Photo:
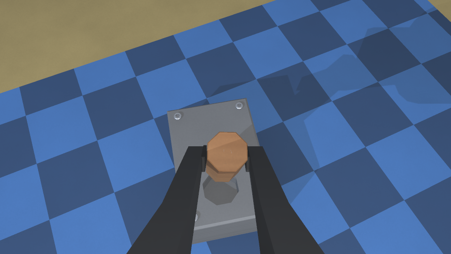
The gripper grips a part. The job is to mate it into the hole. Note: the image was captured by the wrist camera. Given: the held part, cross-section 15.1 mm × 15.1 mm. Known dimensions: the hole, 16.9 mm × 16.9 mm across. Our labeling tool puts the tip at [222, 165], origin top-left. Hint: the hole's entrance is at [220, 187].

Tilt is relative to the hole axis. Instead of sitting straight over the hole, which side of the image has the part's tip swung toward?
Left
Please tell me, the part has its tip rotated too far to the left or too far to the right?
Too far to the left.
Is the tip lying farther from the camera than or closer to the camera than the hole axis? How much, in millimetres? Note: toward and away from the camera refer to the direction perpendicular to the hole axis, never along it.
Farther, 6 mm
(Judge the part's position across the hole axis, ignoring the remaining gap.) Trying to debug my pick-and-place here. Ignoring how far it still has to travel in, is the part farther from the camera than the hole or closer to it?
Farther
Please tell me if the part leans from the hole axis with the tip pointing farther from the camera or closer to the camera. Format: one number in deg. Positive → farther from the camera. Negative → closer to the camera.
+14.6
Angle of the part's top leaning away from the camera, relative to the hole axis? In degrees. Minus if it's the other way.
-14.6
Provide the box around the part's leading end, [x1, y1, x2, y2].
[205, 149, 238, 182]
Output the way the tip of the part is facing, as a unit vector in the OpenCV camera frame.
[-0.06, 0.25, 0.96]
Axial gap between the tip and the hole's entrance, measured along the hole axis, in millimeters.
11 mm
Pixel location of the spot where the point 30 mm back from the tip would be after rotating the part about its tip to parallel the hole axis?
[221, 135]
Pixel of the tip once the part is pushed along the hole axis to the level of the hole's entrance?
[222, 174]
